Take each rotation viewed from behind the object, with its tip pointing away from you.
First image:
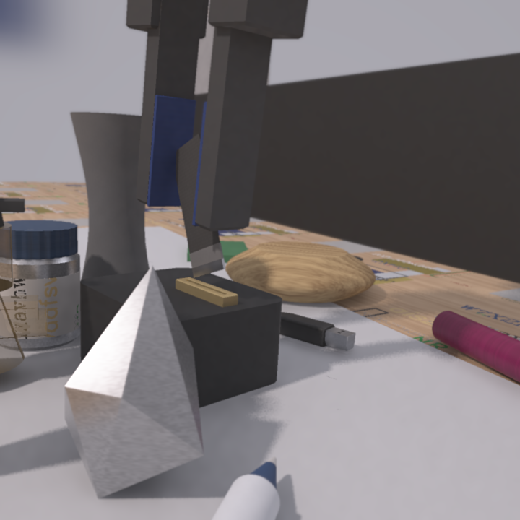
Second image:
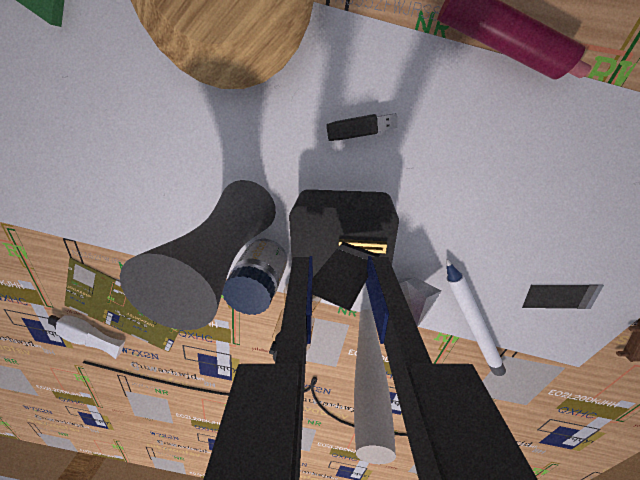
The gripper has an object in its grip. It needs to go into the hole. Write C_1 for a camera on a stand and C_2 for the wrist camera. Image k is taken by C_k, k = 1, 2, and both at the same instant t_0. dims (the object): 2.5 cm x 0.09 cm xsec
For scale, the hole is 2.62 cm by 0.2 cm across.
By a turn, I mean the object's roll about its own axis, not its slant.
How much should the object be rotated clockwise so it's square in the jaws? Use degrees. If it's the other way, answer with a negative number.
-7
